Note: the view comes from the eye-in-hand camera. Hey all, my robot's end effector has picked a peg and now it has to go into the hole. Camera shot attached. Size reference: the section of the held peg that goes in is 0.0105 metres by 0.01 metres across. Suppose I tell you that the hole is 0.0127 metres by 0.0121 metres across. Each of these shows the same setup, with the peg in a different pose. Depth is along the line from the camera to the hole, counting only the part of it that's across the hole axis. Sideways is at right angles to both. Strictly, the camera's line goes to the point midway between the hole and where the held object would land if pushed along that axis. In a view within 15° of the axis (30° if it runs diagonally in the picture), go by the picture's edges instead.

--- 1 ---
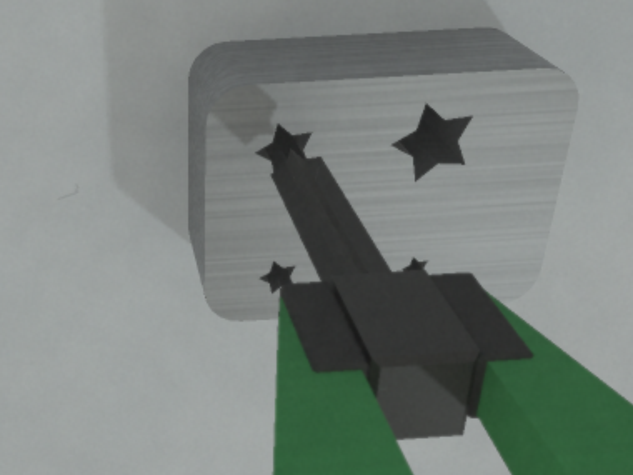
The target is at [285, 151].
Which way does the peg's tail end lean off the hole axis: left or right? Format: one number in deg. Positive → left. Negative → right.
0
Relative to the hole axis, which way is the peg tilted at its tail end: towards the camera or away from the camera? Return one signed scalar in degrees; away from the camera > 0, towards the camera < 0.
0
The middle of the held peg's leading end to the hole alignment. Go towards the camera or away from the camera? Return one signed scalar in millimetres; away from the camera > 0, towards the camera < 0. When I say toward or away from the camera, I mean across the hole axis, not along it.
0.0
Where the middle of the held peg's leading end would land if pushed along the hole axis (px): [285, 151]
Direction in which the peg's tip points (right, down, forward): [-0.06, -0.52, 0.85]

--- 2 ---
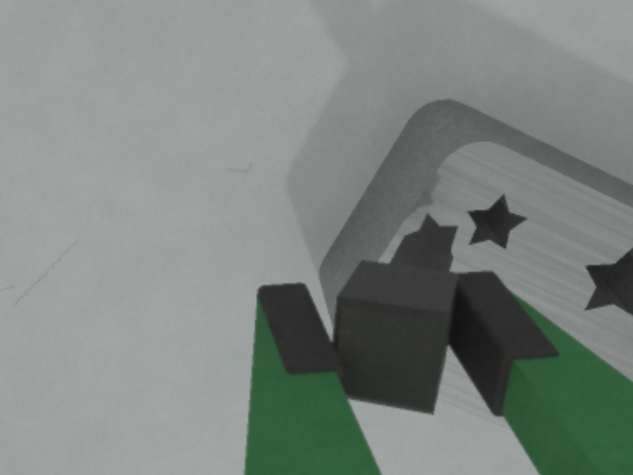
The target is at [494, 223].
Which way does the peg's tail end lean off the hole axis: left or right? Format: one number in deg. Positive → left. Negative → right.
19
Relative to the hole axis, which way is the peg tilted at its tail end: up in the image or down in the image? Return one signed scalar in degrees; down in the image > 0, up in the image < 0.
-10
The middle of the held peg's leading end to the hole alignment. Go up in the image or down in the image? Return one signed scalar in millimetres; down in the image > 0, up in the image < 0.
-0.6
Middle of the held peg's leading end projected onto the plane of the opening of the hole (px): [424, 224]
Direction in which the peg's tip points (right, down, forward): [0.38, -0.27, 0.89]

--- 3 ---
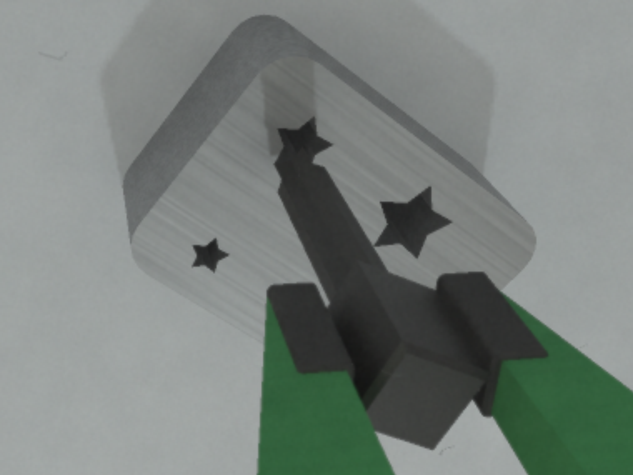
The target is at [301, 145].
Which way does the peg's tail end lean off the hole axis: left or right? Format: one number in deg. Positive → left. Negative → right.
0
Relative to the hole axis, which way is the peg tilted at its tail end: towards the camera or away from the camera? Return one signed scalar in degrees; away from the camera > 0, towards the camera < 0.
0
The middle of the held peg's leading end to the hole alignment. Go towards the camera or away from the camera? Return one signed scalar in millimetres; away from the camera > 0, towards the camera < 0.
-1.8
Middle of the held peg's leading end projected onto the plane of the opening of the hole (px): [290, 161]
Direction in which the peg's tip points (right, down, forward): [-0.06, -0.52, 0.85]

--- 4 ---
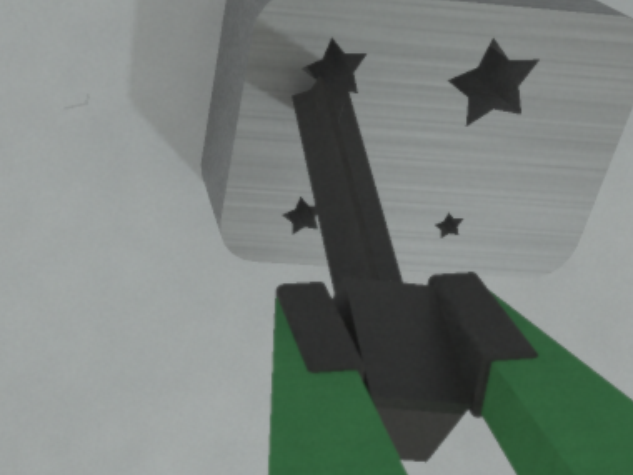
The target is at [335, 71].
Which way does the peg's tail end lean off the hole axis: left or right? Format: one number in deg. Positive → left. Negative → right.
2
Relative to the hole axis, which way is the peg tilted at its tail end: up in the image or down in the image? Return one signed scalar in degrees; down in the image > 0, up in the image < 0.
18
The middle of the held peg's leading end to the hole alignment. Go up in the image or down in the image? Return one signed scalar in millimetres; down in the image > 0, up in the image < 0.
-4.3
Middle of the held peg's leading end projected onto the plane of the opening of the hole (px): [315, 93]
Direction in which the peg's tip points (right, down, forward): [-0.02, -0.76, 0.65]

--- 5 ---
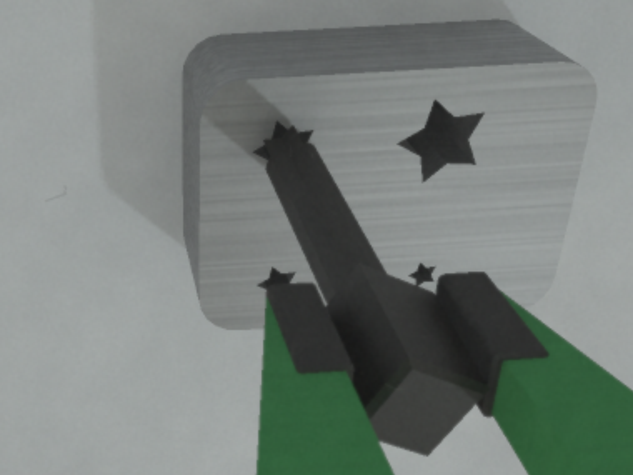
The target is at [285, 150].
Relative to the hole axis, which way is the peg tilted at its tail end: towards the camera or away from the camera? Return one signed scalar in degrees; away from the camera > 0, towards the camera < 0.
6
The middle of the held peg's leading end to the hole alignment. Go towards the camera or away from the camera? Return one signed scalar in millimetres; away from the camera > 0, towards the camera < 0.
0.3
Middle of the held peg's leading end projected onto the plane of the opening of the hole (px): [285, 148]
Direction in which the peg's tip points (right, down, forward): [-0.10, -0.60, 0.79]

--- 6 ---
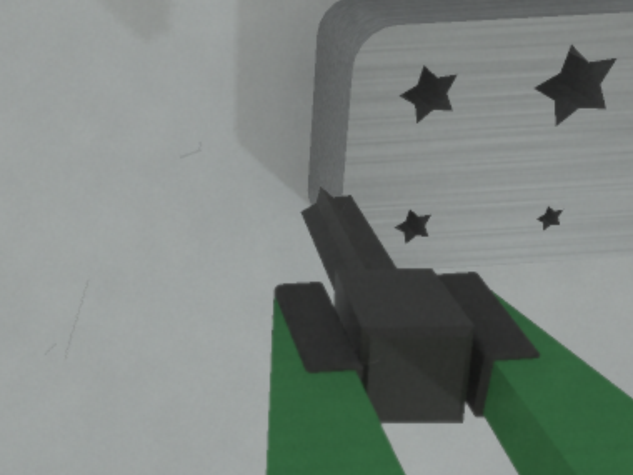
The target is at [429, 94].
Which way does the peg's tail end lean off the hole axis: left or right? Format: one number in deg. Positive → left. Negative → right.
6
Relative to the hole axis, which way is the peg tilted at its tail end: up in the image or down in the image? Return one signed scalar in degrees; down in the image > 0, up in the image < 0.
-7
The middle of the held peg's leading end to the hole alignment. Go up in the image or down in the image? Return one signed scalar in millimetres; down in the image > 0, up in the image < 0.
-18.8
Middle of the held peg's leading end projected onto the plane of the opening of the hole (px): [308, 180]
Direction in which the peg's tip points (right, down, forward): [0.05, -0.38, 0.92]

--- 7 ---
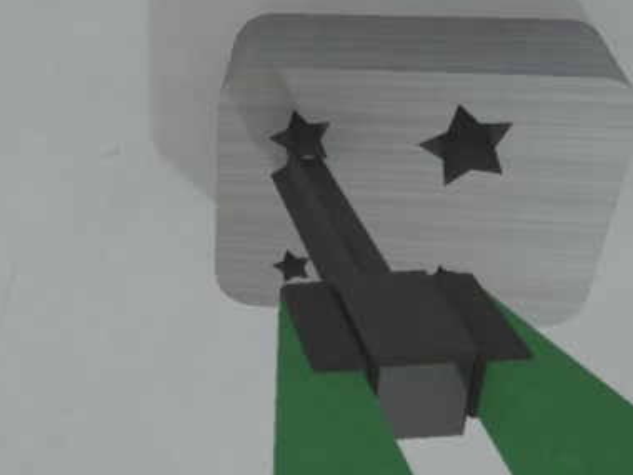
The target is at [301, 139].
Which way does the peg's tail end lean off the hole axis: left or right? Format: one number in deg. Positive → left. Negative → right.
-14
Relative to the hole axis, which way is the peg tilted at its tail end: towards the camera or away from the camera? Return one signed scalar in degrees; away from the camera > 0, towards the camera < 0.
-4
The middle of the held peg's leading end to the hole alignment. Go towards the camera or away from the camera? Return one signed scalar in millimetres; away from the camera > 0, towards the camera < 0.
-5.4
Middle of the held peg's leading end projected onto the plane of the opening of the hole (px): [298, 163]
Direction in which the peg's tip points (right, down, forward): [-0.06, -0.52, 0.85]

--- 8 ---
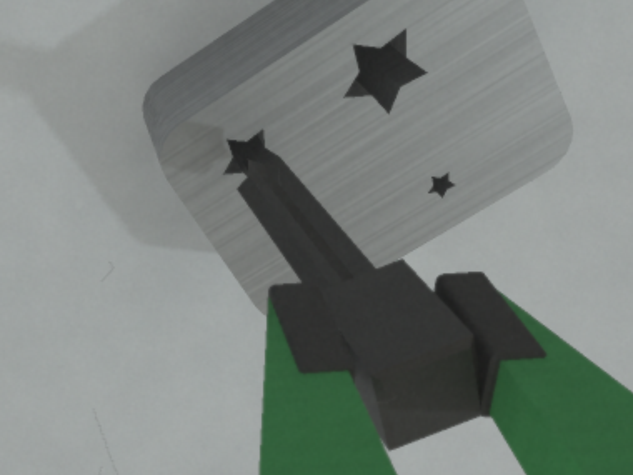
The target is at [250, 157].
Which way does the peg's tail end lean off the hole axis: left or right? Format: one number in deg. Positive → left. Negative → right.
-4
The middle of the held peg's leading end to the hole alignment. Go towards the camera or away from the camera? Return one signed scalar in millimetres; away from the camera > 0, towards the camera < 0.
-0.1
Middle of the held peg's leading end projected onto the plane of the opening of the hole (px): [250, 157]
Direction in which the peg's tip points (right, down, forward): [-0.18, -0.50, 0.85]
